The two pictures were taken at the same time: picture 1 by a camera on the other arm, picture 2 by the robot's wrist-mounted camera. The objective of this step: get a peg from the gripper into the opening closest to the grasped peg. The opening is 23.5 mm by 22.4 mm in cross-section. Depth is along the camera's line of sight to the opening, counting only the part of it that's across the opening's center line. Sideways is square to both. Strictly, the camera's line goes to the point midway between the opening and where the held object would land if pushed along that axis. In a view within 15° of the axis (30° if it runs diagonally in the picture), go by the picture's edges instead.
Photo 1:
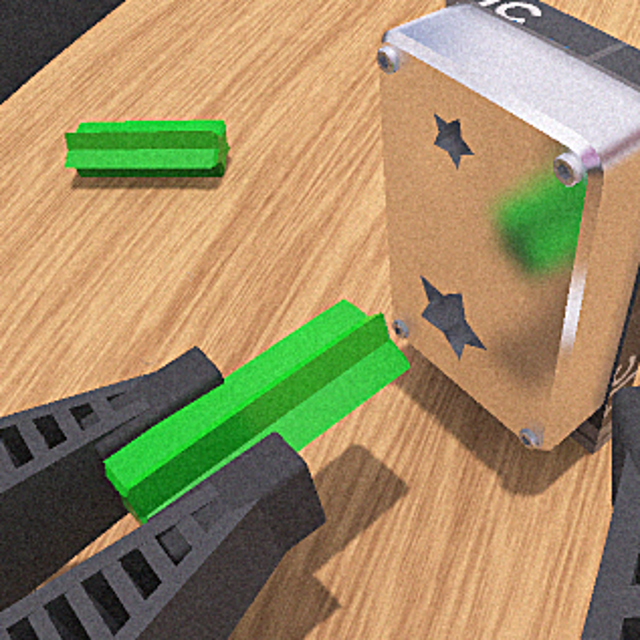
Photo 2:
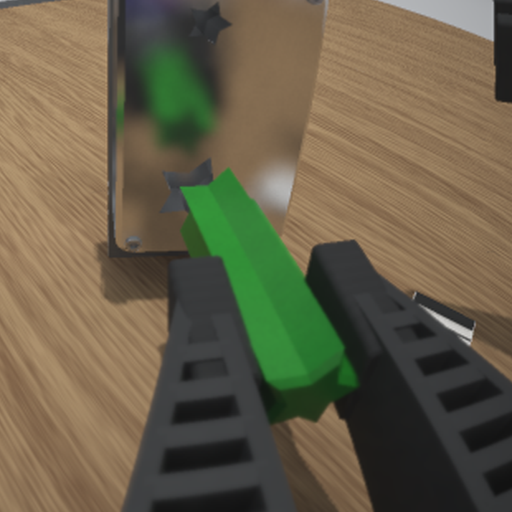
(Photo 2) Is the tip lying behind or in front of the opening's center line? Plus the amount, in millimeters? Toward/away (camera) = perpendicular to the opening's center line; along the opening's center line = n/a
in front, 8.7 mm

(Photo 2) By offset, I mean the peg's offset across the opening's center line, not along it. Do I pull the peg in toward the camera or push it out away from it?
Push it out away from the camera, 8.7 mm.

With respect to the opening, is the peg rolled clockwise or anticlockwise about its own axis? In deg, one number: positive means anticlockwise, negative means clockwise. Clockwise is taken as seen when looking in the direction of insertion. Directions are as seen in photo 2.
5

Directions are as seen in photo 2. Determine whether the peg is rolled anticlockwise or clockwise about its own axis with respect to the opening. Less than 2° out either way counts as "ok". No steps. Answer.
anticlockwise

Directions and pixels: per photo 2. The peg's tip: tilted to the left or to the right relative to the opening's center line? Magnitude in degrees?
left, 4°

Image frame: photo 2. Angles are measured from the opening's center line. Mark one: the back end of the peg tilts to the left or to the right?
right
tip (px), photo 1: [378, 337]
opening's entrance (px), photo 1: [449, 319]
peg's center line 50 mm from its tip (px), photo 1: [182, 478]
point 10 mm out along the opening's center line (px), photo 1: [415, 342]
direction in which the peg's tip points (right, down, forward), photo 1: [0.65, -0.50, 0.56]
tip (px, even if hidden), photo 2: [212, 202]
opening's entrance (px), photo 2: [193, 192]
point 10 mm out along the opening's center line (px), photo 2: [200, 211]
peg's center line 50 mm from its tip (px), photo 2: [289, 349]
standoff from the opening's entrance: 19.9 mm
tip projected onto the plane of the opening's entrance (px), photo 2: [197, 163]
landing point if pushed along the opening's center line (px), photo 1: [449, 290]
